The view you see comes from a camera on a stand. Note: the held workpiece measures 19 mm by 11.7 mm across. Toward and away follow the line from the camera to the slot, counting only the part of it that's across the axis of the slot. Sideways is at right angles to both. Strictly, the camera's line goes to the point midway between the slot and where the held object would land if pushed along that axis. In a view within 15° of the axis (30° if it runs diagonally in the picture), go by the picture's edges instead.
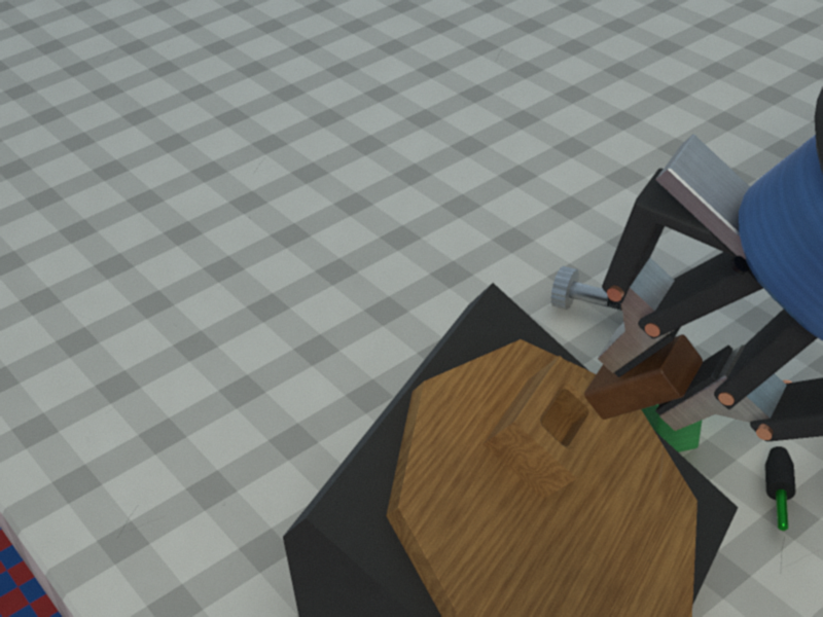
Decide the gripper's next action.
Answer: Swing the held workpiece's tail end 13° up in the image and 3° towards the camera, pivoting on its tip. Then slide it straight in.

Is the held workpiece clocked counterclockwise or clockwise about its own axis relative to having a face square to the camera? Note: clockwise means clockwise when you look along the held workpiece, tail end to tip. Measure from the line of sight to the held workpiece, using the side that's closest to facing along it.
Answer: Counterclockwise
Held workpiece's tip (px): (604, 389)
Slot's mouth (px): (568, 415)
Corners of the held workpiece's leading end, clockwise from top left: (606, 358), (627, 384), (603, 422), (581, 394)
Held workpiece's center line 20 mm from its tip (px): (652, 374)
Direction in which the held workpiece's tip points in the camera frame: [-0.61, 0.28, 0.74]
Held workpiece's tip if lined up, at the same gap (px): (604, 390)
